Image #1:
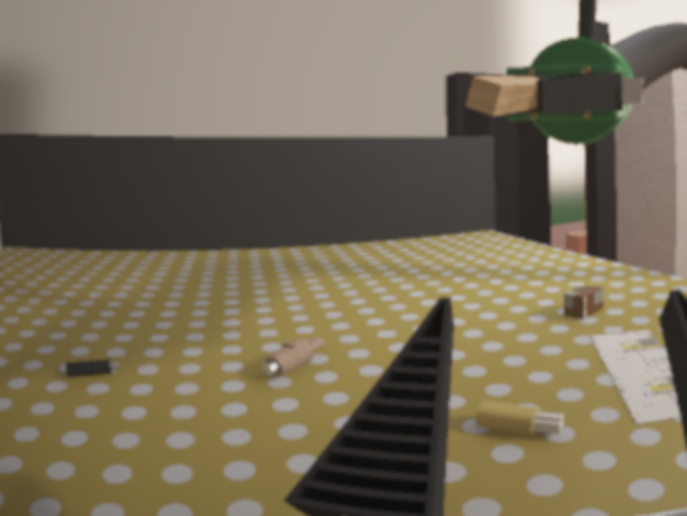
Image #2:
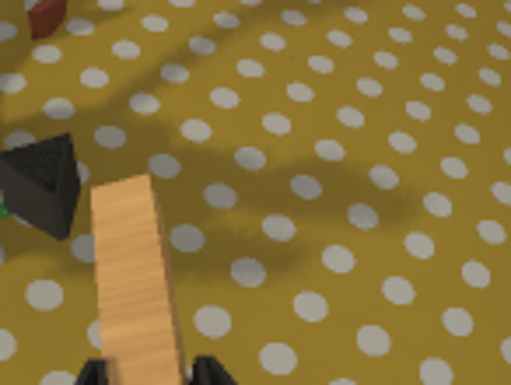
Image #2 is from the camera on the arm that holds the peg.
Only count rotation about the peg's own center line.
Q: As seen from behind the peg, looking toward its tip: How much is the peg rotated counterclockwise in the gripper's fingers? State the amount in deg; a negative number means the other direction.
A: 18.5
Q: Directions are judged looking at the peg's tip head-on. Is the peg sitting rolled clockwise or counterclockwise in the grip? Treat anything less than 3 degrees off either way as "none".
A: clockwise
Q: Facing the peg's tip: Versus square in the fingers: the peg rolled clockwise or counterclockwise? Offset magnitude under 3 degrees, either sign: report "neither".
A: clockwise
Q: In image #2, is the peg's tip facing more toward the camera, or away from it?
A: away
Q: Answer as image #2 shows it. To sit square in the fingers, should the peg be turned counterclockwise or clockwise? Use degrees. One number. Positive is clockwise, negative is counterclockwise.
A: 18.5
